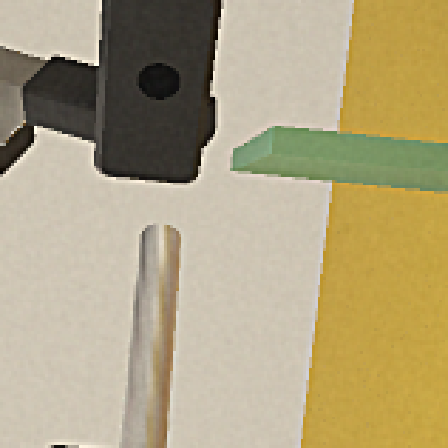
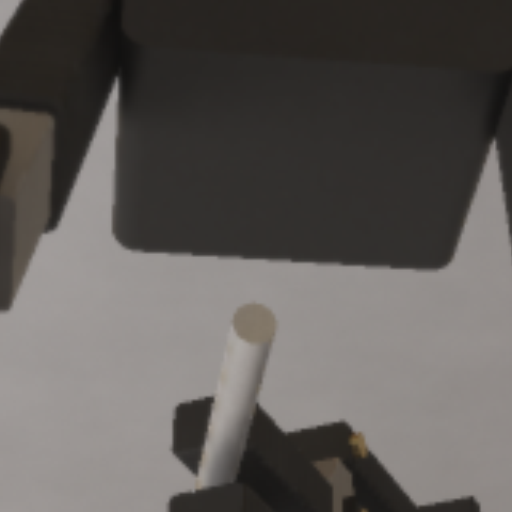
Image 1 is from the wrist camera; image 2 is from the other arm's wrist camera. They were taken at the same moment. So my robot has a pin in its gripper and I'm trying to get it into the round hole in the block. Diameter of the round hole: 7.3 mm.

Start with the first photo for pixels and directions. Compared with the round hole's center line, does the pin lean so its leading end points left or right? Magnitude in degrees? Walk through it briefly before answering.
Leading end at (160, 239)
30 mm back along its center line: (147, 395)
If it were straight, that would be at (144, 390)
The difference has a component of 3.5 px right
At about 7.4 px/mm, that's 3.5 / 7.4 = 0.5 mm
Its back end leans asin(0.5 / 30) = 1° that way, so its leading end points left
Answer: 1° left
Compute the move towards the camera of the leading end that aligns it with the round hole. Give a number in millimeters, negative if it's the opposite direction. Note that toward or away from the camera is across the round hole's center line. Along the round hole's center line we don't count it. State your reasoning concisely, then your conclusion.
The first photo: leading end at (160, 239), round hole at (159, 81)
The second photo: leading end at (254, 323), round hole at (303, 194)
Let g be the gap along the axis, d the offset away from the first photo's camera, and s the offset to the right in the first photo
s ≈ 3.1 mm
In the first photo it looks 22.8 mm out along the axis: 0.58 g + 0.81 d - 0.01 s = 22.8
In the second photo it looks -3.2 mm across the axis (right is positive): -0.98 d - 0.19 s = -3.2
Solving: g = 35.6 mm, d = 2.7 mm
Answer: +2.7
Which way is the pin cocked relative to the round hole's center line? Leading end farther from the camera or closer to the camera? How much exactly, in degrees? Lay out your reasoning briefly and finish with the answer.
If it were straight, the pin would be seen about 43° from end-on
It's seen about 45° from end-on
Its back end leans 45 - 43 = 2° farther from the camera, so its leading end points closer to the camera
Answer: 2° closer
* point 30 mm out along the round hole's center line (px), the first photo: (144, 199)
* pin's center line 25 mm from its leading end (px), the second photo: (233, 407)
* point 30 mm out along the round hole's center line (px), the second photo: (277, 323)
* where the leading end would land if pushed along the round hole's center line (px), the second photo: (281, 171)
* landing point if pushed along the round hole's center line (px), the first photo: (175, 96)
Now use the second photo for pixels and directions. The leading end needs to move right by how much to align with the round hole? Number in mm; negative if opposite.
+3.1
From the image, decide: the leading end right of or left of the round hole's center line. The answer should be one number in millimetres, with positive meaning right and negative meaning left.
-3.1
